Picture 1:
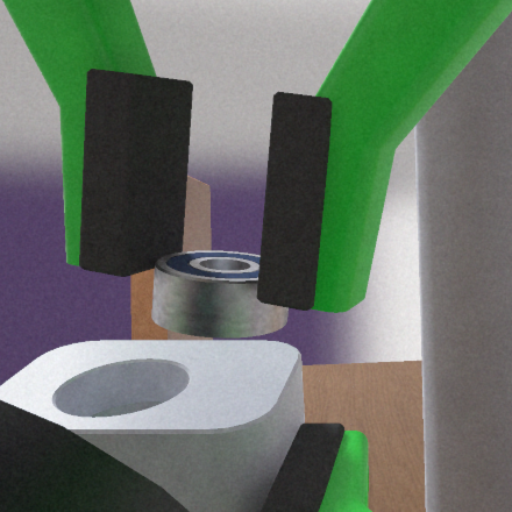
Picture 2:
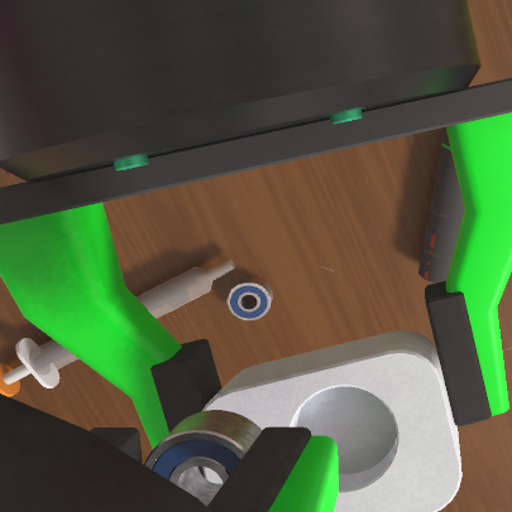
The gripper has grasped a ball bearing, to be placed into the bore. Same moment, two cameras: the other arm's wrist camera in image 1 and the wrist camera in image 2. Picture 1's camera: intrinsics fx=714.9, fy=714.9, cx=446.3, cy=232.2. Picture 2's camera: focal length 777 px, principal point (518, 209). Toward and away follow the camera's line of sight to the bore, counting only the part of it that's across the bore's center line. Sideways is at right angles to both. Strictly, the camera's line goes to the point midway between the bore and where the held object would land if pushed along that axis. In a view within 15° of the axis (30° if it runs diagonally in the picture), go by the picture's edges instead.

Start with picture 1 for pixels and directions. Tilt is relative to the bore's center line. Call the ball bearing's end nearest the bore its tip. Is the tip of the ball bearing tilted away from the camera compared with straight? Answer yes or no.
no
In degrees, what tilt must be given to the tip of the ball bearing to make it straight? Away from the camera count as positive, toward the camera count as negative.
+2°
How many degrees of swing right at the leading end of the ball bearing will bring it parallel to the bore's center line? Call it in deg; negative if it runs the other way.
8
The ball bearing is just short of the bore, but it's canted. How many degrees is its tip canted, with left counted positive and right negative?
+8°
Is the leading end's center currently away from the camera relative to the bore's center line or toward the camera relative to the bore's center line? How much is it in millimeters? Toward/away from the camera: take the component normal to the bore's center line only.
11.0 mm toward
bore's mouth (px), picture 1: (124, 385)
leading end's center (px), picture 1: (221, 317)
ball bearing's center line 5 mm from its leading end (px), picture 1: (224, 281)
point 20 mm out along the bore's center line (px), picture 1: (108, 256)
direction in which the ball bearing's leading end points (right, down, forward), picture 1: [-0.12, 0.98, 0.16]
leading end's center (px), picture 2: (219, 463)
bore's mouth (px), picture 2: (343, 438)
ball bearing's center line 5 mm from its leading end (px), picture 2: (207, 479)
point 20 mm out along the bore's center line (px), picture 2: (328, 483)
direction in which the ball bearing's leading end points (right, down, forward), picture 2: [-0.01, -0.15, 0.99]
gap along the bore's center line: 12.8 mm
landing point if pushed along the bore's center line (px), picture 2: (239, 436)
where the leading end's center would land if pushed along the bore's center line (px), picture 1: (228, 401)
